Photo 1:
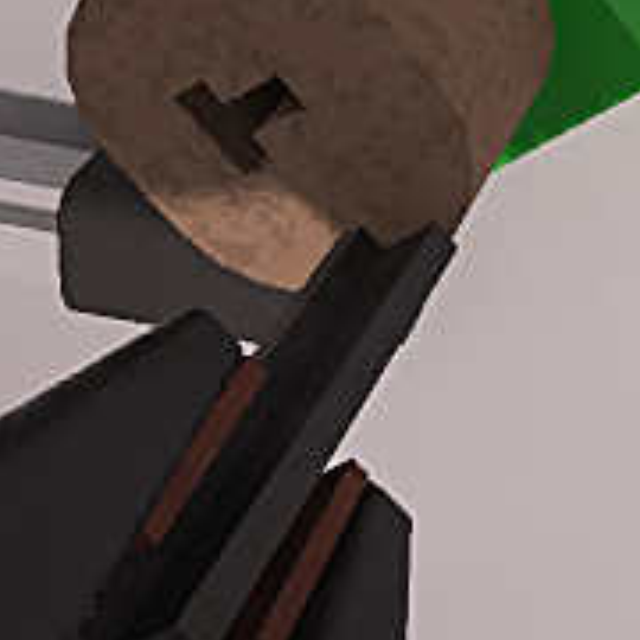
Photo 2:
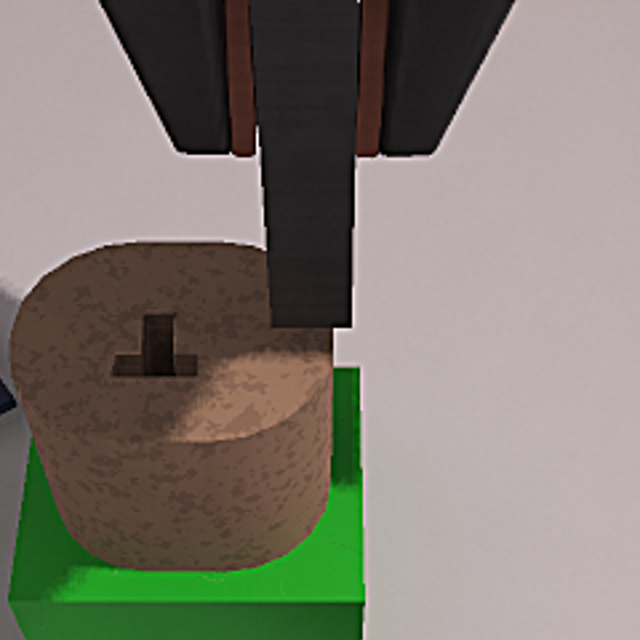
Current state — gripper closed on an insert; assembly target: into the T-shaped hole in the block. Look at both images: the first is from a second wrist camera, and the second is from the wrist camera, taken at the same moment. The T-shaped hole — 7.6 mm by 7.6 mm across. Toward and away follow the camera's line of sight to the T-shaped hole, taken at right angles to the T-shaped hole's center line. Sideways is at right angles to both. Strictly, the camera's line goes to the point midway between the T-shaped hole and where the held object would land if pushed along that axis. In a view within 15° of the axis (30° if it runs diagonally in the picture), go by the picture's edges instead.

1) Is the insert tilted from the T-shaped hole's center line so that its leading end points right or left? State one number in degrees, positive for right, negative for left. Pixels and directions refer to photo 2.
1
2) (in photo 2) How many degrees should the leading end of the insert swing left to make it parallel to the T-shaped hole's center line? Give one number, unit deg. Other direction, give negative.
1
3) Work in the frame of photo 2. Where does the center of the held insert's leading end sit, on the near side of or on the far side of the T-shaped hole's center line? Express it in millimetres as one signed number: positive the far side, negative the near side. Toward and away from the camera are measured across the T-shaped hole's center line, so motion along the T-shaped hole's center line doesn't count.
2.4
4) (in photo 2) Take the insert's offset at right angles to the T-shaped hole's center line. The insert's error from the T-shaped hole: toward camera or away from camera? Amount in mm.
Away from camera, 2.4 mm.
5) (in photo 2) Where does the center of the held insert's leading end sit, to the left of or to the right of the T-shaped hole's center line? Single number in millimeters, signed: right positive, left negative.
14.5
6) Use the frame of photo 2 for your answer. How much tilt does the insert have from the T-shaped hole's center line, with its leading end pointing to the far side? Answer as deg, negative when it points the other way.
1
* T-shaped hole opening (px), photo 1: [249, 115]
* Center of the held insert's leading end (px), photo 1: [408, 254]
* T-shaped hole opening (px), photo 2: [157, 344]
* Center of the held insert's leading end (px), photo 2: [311, 297]
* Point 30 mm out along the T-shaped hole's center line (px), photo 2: [104, 35]
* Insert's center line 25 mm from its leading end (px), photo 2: [306, 44]
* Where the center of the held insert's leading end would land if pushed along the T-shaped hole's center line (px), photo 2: [311, 314]
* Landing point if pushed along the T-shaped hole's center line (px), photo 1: [418, 238]
